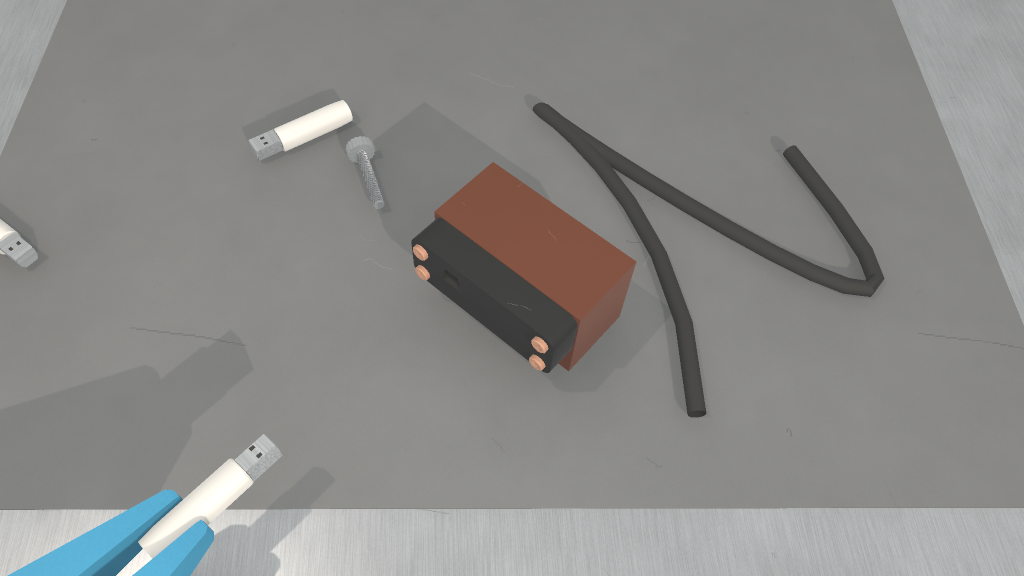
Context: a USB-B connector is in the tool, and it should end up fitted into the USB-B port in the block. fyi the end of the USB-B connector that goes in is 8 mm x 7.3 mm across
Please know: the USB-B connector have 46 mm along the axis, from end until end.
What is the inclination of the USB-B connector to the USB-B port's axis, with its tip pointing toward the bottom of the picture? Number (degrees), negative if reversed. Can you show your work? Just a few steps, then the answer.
Tip at (272, 443)
30 mm back along its center line: (195, 512)
If it were straight, that would be at (195, 513)
The difference has a component of 0.5 px toward the top of the picture
At about 3.29 px/mm, that's 0.5 / 3.29 = 0.2 mm
Its rear end leans asin(0.2 / 30) = 0° that way
=> 0

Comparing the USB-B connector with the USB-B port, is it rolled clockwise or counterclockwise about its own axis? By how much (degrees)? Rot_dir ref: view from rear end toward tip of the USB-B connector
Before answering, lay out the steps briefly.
Across its tip, its midline runs from (264, 435) to (280, 451)
Matched to the USB-B port, that would run from (264, 435) to (280, 451)
So it's rolled about 0°
=> 0°

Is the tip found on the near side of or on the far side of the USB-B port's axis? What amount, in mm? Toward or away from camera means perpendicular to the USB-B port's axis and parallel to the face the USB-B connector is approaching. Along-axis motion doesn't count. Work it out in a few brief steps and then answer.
Tip at (272, 443), USB-B port at (451, 279)
Gap along the axis ≈ 83.8 mm
Pushed straight in, it lands at (451, 280)
Its miss has a component of 0.1 px to the far side
Scale that way ≈ 1.03 px/mm
Offset = 0.1 / 1.03 = 0.1 mm
=> far side, 0.1 mm

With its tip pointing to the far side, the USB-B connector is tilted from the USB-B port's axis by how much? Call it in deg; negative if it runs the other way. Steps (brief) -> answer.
If it were straight, the USB-B connector would be seen about 85° from end-on
It's seen about 84° from end-on
Its rear end leans 85 - 84 = 1° to the near side, so its tip points to the far side
=> 1

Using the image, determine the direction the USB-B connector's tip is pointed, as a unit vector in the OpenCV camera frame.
[0.66, -0.62, 0.42]

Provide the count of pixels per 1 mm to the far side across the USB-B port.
1.0

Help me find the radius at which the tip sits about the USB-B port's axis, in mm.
0.1 mm
